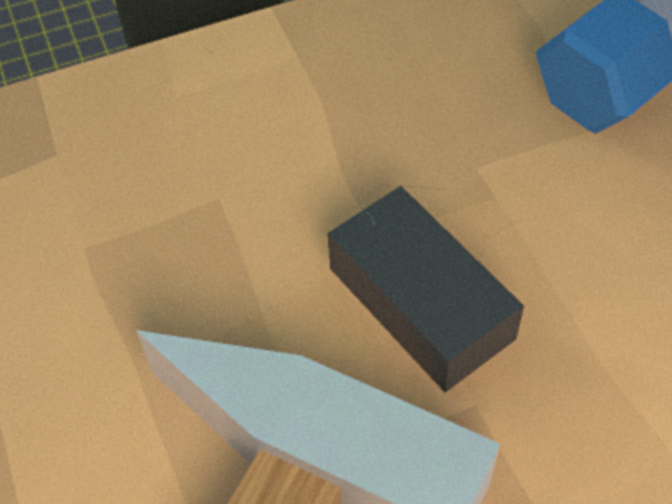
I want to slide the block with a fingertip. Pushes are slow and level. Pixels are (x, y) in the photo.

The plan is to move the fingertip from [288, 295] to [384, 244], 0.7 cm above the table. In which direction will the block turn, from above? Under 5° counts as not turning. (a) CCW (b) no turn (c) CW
c
